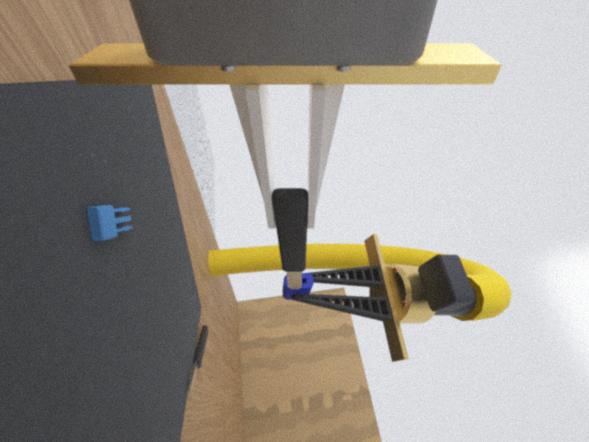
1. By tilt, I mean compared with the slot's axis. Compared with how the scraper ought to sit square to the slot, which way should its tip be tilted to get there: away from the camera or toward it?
Toward it
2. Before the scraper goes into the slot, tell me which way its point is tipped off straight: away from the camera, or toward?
Away
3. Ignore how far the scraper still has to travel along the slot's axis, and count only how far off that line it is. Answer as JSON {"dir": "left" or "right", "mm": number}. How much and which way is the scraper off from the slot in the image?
{"dir": "left", "mm": 1}
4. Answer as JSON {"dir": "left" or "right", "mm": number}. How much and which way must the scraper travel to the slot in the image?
{"dir": "right", "mm": 1}
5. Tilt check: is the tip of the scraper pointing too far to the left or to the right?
right
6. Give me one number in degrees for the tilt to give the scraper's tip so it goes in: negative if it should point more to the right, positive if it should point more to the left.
+5°
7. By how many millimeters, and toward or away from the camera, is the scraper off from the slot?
7 mm toward the camera.
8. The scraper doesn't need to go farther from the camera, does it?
Yes, it does.
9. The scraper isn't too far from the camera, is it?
No, it isn't.
